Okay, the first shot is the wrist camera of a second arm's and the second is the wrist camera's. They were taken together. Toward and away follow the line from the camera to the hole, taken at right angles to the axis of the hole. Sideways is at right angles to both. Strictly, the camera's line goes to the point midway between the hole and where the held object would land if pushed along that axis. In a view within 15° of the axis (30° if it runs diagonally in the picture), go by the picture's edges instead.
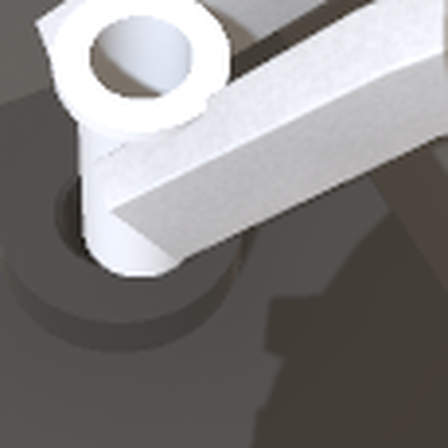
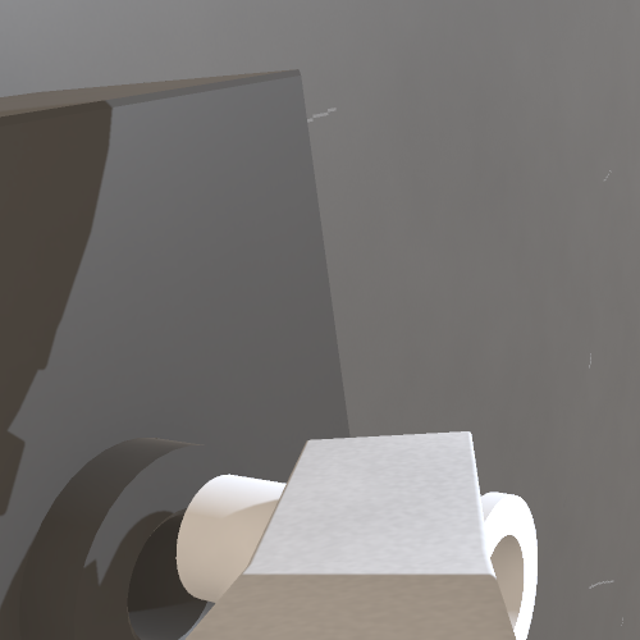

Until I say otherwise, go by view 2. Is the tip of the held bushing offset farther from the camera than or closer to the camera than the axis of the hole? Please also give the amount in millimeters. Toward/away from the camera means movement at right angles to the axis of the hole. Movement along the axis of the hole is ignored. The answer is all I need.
4 mm closer
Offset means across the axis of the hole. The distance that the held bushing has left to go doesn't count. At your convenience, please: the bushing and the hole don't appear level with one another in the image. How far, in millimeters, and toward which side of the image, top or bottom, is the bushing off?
Toward the top, 5 mm
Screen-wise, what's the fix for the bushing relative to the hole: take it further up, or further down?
Take it further down on the screen.
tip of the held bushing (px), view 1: (139, 227)
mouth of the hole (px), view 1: (119, 211)
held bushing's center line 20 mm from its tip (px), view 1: (140, 130)
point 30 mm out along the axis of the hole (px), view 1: (117, 63)
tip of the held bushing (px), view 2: (218, 536)
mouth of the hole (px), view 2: (180, 580)
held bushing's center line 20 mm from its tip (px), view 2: (380, 568)
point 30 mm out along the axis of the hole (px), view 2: (418, 636)
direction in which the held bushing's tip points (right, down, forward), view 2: [-0.89, -0.02, 0.46]
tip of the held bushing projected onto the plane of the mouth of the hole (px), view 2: (172, 526)
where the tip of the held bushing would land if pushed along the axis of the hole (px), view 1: (139, 255)
